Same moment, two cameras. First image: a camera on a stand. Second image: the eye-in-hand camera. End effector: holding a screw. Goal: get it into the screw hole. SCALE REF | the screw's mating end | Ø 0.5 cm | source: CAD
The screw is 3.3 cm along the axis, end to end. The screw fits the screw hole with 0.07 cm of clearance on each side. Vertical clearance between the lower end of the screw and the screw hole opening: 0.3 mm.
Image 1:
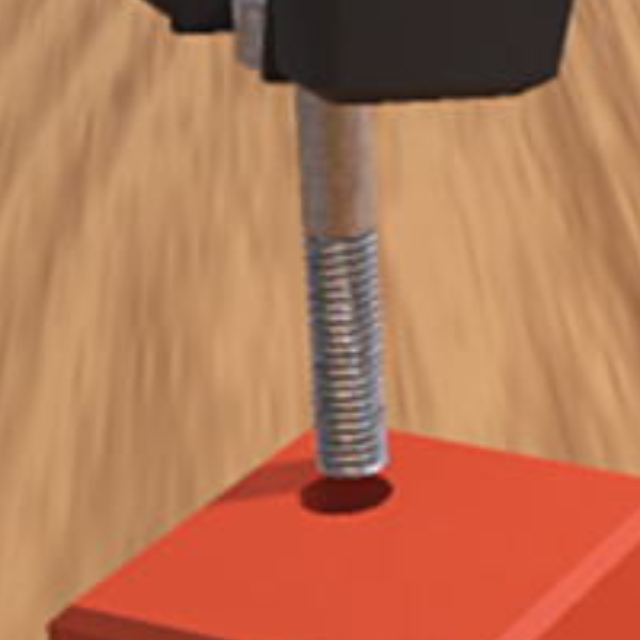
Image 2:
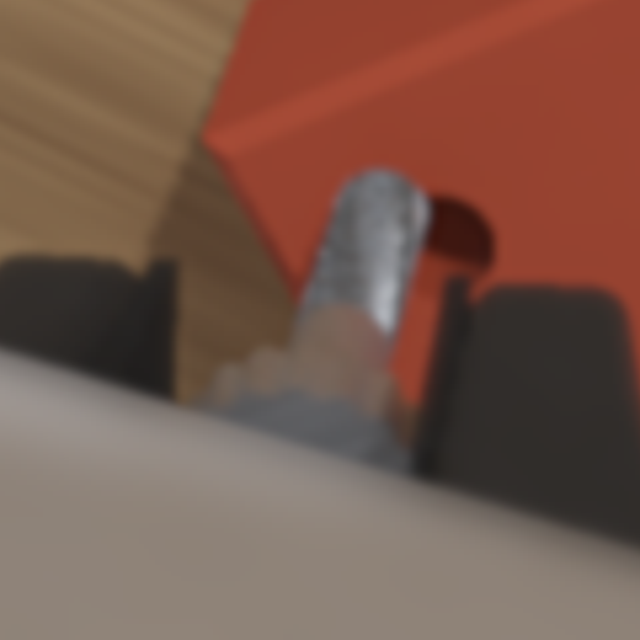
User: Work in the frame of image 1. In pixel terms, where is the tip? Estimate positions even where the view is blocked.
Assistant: [351, 464]
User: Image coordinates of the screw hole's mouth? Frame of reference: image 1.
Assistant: [345, 493]
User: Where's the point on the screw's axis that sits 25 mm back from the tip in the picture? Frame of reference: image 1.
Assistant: [332, 116]
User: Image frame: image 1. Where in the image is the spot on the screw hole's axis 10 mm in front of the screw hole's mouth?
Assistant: [331, 359]
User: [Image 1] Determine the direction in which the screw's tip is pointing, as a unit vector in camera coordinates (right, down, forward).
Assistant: [-0.01, 0.94, 0.33]
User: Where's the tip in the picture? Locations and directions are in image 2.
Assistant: [381, 209]
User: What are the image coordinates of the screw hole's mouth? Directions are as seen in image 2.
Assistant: [437, 247]
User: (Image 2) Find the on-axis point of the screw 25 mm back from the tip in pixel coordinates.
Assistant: [320, 421]
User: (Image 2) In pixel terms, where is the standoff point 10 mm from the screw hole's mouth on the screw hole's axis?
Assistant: [424, 335]
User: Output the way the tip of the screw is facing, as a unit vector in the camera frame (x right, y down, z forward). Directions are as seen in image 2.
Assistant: [0.05, -0.34, 0.94]
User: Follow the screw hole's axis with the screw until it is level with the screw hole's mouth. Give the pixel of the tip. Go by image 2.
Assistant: [382, 206]
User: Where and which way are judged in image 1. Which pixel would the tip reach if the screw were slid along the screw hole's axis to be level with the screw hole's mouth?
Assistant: [352, 468]
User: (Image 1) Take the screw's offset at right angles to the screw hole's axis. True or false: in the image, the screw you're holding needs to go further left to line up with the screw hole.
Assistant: True
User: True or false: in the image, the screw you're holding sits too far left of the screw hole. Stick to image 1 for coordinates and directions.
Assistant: False
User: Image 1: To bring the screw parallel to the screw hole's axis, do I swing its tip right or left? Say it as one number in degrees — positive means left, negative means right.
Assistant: -2
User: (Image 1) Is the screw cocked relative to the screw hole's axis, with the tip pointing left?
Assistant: Yes
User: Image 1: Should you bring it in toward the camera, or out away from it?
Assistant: In toward the camera
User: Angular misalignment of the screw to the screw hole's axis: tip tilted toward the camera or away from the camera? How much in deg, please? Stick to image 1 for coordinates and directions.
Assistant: Toward, 3°
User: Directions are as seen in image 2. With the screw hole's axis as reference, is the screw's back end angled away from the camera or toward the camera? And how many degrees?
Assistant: Toward, 3°
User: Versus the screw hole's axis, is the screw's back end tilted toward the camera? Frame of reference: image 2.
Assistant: Yes
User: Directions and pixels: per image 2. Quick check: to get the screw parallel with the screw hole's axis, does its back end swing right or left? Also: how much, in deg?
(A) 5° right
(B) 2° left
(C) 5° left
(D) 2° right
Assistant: D
